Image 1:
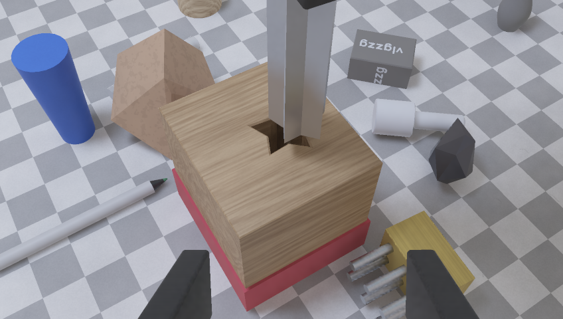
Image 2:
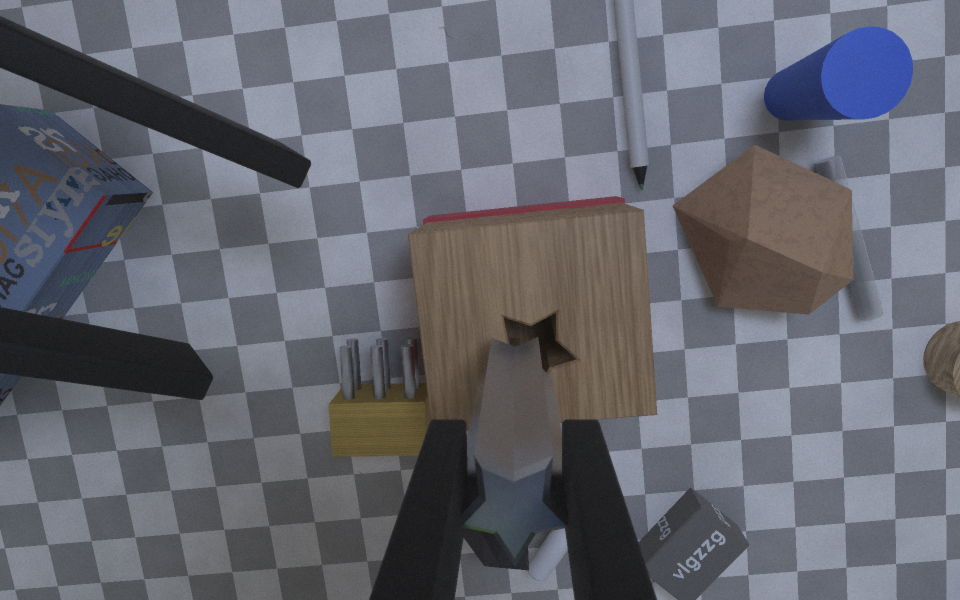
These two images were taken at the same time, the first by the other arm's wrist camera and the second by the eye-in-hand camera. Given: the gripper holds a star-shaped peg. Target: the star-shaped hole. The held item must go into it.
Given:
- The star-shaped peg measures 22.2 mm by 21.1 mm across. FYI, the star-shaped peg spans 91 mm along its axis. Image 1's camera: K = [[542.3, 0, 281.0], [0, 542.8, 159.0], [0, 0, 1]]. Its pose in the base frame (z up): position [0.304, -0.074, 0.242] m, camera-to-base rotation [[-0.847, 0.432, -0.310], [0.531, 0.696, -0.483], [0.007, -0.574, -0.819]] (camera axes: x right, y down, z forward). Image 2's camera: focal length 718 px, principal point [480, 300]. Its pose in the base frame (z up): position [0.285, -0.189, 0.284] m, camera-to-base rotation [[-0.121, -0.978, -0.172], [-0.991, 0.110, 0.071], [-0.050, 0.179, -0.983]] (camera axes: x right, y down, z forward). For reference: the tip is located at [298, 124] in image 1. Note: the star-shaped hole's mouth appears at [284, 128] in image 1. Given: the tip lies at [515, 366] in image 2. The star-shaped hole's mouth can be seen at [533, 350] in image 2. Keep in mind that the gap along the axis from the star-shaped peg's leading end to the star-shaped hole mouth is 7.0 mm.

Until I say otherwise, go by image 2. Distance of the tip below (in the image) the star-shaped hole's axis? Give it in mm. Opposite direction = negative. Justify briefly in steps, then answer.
Tip at [515, 366], star-shaped hole at [533, 350]
Gap along the axis ≈ 7.0 mm
Pushed straight in, it lands at [515, 360]
Its miss has a component of 10.4 px down in the image
Scale that way ≈ 3.16 px/mm
Offset = 10.4 / 3.16 = 3.3 mm
So: +3.3

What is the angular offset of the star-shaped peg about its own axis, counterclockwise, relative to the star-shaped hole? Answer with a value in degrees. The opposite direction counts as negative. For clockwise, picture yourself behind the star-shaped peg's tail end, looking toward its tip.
-5

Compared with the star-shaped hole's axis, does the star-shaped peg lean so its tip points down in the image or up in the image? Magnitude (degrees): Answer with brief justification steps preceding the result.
Tip at [515, 366]
50 mm back along its center line: [514, 425]
If it were straight, that would be at [514, 425]
The difference has a component of 0.0 px down in the image
At about 4.15 px/mm, that's 0.0 / 4.15 = 0.0 mm
Its tail end leans asin(0.0 / 50) = 0° that way
So: 0°

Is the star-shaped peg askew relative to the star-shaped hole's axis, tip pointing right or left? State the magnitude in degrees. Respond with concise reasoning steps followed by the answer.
Tip at [515, 366]
50 mm back along its center line: [514, 425]
If it were straight, that would be at [514, 425]
The difference has a component of 0.0 px left
At about 4.36 px/mm, that's 0.0 / 4.36 = 0.0 mm
Its tail end leans asin(0.0 / 50) = 0° that way
So: 0°

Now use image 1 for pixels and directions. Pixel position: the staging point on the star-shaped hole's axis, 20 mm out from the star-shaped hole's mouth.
[284, 94]

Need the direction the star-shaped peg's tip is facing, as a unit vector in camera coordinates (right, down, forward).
[-0.01, 0.57, 0.82]

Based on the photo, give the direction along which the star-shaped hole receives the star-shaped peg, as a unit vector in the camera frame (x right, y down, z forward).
[-0.01, 0.57, 0.82]

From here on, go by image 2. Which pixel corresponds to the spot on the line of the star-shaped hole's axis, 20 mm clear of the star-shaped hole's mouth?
[534, 368]

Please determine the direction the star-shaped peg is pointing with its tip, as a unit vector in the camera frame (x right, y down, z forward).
[0.05, -0.18, 0.98]

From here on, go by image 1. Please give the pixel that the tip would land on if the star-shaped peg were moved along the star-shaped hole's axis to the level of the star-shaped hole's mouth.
[297, 135]
